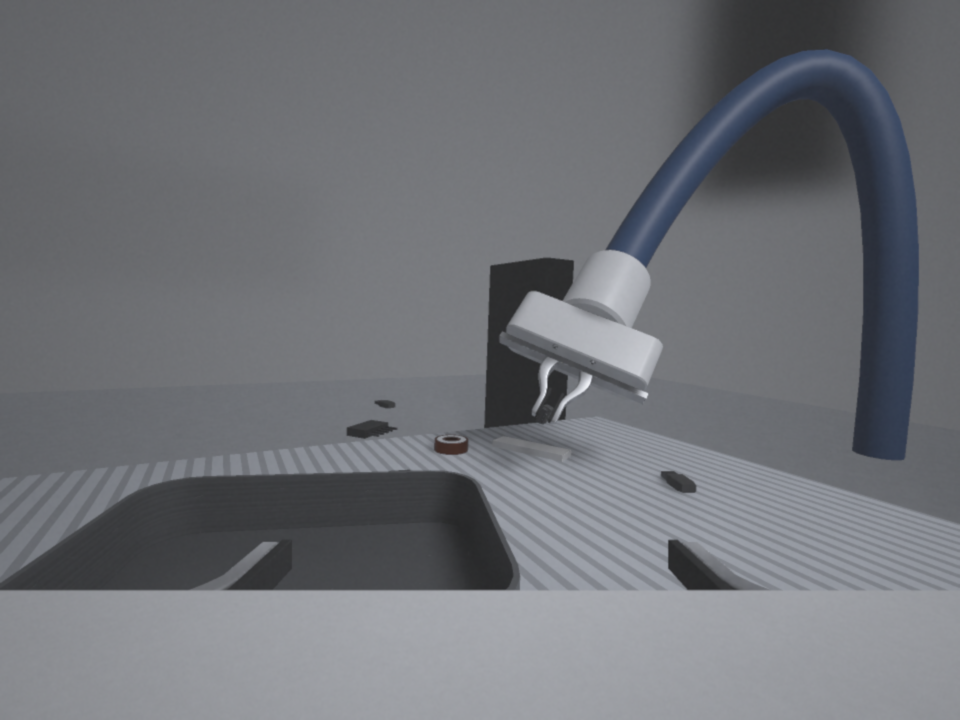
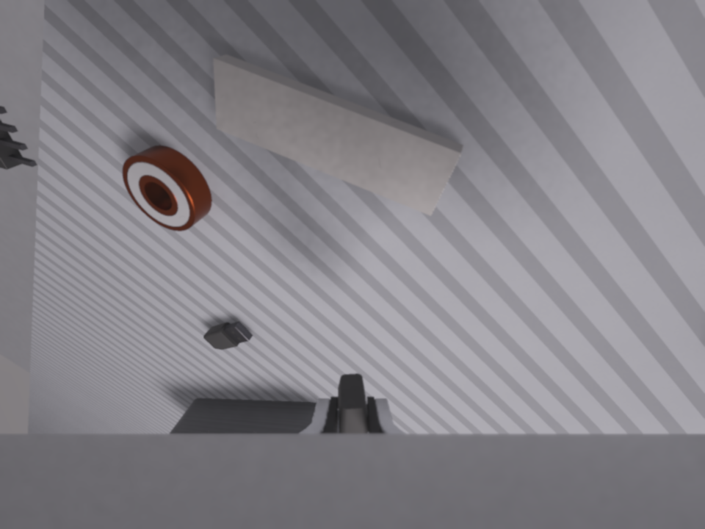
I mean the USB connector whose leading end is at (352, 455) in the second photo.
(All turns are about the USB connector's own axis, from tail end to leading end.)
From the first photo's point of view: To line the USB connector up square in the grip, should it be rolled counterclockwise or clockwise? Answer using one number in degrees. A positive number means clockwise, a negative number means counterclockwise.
-4
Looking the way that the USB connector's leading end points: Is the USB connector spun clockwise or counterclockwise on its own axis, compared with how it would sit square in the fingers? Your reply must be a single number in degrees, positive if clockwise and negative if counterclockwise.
-4
